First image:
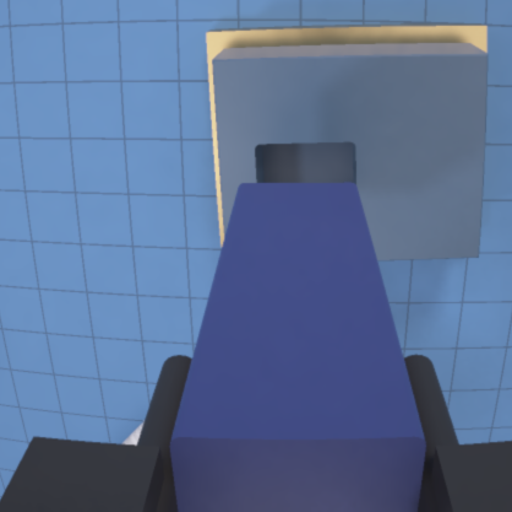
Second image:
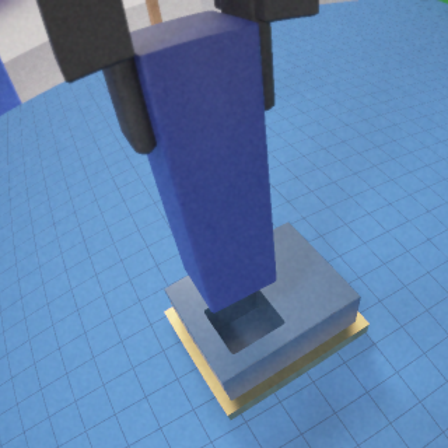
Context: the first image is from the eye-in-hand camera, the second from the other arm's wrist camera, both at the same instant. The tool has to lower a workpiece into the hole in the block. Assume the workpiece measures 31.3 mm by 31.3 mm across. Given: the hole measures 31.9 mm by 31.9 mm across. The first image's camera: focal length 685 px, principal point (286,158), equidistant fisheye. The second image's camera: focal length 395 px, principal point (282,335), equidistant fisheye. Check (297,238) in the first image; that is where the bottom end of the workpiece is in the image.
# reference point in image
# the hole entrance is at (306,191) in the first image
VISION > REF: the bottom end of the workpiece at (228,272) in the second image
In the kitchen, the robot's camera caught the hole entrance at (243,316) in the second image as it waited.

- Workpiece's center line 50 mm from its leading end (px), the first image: (297,330)
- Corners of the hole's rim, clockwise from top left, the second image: (202,311), (253,281), (286,322), (232,355)
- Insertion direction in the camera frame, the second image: [0.05, 0.47, 0.88]
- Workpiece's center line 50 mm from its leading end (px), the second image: (209,181)
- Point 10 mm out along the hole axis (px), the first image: (305,202)
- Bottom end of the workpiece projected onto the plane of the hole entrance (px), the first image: (302,190)
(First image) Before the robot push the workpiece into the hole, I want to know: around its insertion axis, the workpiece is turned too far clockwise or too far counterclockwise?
Too far clockwise
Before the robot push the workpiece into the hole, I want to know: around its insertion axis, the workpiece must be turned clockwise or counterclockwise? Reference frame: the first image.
Counterclockwise
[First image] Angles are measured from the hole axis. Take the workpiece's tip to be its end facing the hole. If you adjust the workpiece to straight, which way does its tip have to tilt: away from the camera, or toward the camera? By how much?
Toward the camera, 2 degrees
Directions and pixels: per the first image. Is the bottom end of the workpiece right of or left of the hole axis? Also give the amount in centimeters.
Left, 0.15 cm
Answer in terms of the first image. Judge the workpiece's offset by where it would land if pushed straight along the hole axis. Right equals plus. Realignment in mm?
1.5 mm
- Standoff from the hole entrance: 3.85 cm
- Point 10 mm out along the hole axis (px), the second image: (240,306)
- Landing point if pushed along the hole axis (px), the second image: (240,318)
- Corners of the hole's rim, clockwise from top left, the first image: (254,144), (355,141), (356,235), (259,237)
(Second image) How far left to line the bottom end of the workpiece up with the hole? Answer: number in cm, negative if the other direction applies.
-0.14
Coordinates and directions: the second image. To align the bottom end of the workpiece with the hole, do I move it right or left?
Right
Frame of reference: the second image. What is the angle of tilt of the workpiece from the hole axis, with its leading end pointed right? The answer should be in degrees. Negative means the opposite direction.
-1
